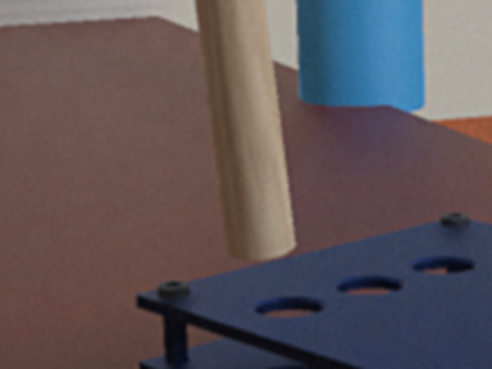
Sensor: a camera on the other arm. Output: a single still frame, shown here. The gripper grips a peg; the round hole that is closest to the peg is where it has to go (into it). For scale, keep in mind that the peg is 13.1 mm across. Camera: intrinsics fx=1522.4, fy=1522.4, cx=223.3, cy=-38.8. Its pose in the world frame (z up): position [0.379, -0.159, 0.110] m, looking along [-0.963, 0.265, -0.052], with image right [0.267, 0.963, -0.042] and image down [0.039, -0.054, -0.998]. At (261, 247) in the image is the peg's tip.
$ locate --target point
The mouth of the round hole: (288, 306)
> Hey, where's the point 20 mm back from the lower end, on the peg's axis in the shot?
(248, 147)
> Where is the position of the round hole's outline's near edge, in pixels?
(289, 316)
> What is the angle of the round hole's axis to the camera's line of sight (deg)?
74
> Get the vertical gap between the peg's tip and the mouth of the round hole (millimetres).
11.9
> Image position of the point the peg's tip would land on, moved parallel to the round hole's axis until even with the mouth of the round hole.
(263, 308)
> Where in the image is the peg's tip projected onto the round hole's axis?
(286, 245)
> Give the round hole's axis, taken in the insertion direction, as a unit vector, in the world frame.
[0.00, 0.00, -1.00]
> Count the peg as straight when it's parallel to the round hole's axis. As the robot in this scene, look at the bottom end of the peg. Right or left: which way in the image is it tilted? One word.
right
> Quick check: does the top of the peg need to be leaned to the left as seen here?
No.
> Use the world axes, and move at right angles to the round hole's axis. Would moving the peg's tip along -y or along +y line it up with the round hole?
+y
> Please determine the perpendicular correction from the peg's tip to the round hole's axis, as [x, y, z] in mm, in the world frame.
[0.3, 5.0, 0.0]
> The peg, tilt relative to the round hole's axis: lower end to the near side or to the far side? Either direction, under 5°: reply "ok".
Far side
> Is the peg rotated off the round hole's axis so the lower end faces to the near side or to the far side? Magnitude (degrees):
7° to the far side
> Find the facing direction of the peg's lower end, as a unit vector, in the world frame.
[-0.09, 0.11, -0.99]
